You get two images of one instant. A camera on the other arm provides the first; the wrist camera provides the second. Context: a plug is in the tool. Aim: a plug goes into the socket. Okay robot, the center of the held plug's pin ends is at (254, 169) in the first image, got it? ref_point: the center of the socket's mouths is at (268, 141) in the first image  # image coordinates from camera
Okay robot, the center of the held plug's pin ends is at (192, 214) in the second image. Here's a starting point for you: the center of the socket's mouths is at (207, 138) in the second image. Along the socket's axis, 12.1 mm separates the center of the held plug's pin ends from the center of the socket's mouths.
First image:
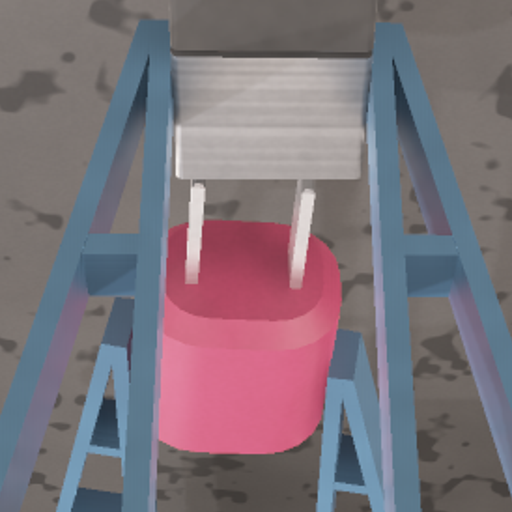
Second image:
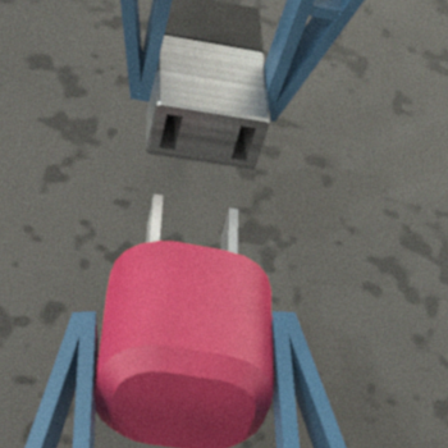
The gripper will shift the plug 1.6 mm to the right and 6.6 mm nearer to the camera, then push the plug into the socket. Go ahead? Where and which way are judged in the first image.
No. Tilt the plug's rear end 3.8° to the right and 4.6° further from the camera, pivoting on its leading end. Then make that move, and push it straight in.

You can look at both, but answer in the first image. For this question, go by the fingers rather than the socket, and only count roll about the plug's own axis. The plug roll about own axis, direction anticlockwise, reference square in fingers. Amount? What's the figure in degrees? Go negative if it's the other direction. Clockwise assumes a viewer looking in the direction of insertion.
-10.3

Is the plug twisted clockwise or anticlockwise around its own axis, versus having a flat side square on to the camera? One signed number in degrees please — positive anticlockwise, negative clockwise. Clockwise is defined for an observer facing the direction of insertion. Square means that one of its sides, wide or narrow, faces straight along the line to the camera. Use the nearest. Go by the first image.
-4.3
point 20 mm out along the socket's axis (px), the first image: (266, 256)
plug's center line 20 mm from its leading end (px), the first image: (241, 284)
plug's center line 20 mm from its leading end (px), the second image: (188, 297)
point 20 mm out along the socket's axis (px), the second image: (210, 222)
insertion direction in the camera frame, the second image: [-0.05, -0.81, 0.59]
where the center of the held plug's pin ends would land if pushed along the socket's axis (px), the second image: (191, 165)
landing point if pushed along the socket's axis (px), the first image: (255, 97)

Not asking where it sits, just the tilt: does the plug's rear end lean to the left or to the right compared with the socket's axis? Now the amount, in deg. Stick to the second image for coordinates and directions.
left, 2.8°

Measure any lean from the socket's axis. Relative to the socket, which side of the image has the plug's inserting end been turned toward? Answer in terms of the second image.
Right

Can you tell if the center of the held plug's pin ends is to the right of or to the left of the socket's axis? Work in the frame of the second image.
left
